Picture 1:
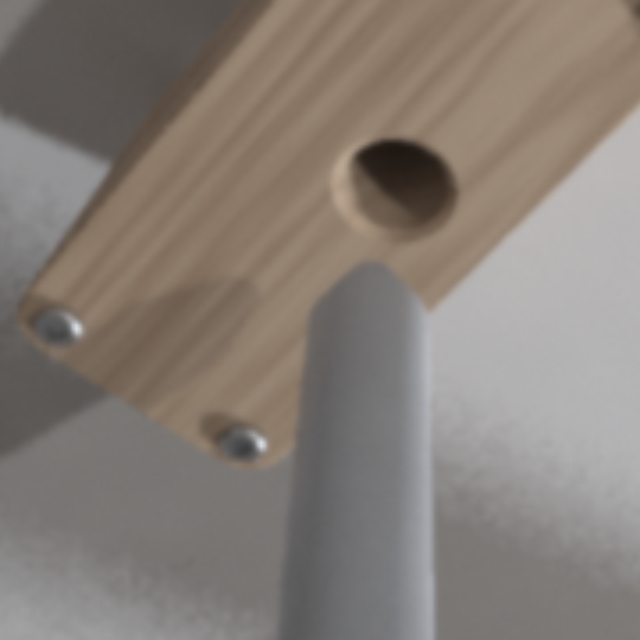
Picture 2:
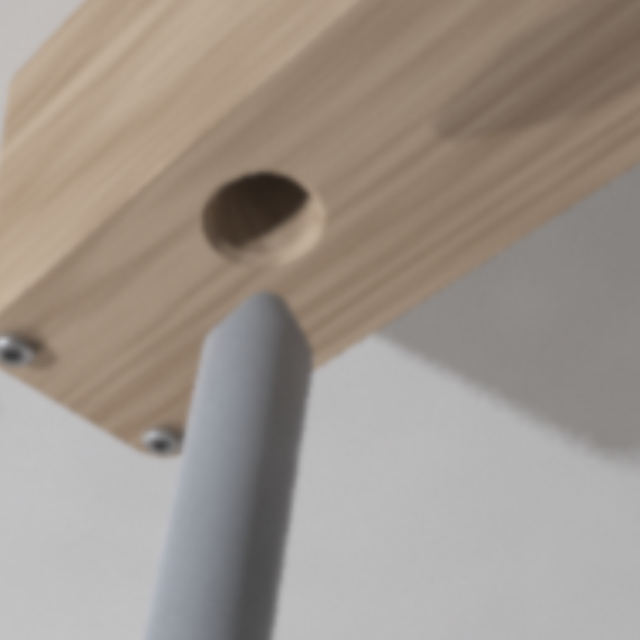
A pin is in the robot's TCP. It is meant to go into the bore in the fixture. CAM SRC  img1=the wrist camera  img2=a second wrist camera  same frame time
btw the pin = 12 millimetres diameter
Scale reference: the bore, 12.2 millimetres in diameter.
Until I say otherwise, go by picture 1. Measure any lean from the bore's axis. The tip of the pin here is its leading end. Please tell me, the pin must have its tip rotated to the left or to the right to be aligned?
To the right.
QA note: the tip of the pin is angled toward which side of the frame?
Left
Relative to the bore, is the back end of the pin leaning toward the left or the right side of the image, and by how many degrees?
Toward the right side, 8 degrees
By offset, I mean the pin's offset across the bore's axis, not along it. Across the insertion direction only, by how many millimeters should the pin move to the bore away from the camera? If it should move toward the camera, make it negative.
-2 mm
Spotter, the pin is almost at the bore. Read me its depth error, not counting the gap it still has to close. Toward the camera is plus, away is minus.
-2 mm
